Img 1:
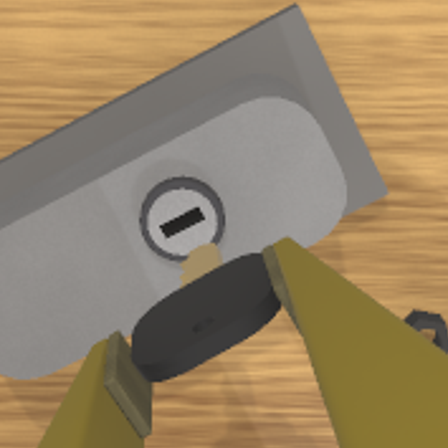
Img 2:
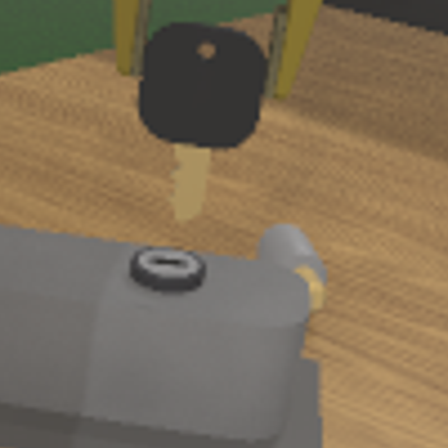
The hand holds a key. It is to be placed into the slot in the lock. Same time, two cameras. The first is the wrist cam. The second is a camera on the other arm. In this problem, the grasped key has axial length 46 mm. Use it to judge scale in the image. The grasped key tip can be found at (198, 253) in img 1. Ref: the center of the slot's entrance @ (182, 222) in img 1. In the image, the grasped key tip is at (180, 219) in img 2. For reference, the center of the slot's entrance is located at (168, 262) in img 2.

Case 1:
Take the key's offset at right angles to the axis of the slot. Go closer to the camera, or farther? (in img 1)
Closer.
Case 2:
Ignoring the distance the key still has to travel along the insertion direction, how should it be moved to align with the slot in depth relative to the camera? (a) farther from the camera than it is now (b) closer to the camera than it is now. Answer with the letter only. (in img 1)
b
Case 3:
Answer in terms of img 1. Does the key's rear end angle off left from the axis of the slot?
no
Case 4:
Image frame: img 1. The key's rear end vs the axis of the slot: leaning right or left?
right
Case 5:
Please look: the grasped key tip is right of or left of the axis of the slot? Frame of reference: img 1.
right
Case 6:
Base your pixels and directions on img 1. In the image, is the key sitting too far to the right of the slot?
Yes
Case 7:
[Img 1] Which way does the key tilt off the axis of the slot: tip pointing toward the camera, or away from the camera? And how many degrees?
away, 1°
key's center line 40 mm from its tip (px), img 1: (208, 332)
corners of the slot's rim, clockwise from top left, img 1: (158, 225), (198, 205), (205, 218), (166, 238)
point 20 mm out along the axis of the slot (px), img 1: (180, 254)
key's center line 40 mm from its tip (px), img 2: (207, 52)
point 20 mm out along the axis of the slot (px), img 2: (177, 184)
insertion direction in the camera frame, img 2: [-0.05, 0.91, 0.40]
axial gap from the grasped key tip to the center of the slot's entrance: 13.1 mm
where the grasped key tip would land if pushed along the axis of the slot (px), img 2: (174, 269)
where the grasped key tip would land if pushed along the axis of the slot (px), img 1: (198, 233)
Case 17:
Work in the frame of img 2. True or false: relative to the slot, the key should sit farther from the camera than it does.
True
